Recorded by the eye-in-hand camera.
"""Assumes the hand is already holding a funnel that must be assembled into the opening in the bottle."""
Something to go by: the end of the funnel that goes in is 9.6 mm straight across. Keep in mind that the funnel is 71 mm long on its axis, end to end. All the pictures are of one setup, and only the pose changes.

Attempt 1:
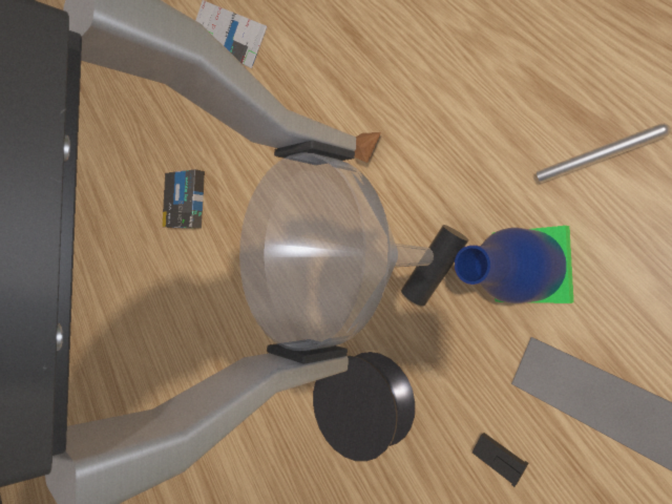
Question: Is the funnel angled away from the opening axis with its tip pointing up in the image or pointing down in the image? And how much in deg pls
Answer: 0 deg

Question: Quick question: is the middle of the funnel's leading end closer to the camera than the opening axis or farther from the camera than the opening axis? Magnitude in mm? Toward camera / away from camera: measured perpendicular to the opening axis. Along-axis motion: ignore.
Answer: Farther, 5.2 mm

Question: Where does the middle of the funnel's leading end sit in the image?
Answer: (425, 256)

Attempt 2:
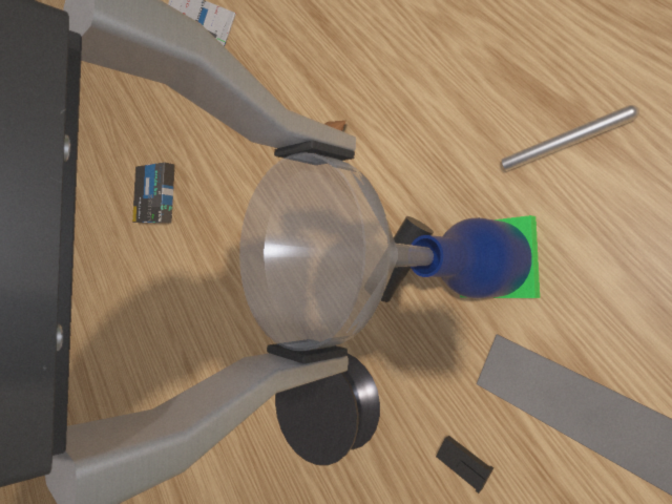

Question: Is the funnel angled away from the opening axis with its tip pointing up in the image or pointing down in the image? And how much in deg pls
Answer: 0 deg

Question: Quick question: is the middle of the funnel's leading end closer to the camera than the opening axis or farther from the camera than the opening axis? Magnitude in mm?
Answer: Closer, 1.7 mm

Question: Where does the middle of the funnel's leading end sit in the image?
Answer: (425, 256)

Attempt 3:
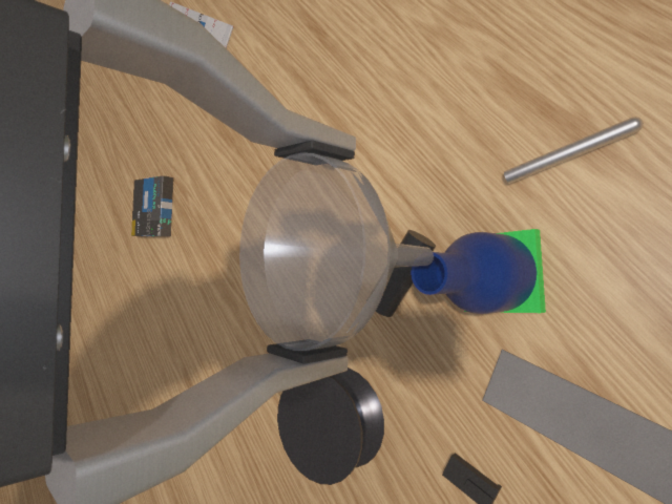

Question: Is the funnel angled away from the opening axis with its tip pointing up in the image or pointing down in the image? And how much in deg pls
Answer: 0 deg

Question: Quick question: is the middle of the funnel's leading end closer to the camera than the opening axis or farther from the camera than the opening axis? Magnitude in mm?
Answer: Farther, 1.3 mm

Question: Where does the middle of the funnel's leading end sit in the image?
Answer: (425, 256)

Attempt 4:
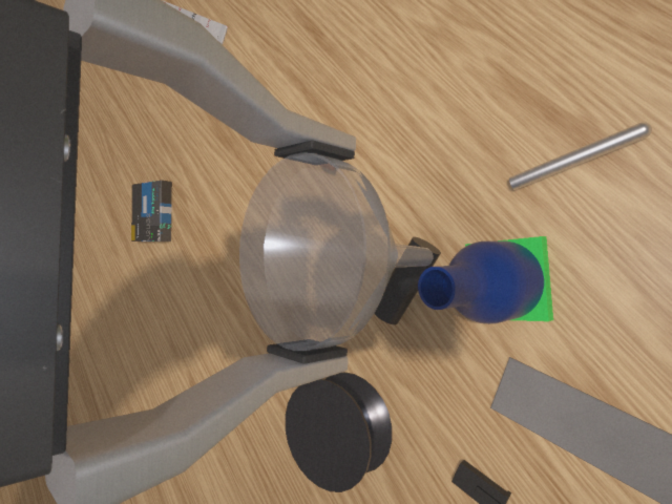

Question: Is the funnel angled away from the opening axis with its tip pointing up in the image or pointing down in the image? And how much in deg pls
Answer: Down, 2 deg

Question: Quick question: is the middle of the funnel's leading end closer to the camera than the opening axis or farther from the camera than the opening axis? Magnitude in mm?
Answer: Farther, 3.8 mm

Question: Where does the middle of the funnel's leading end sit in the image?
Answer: (425, 256)
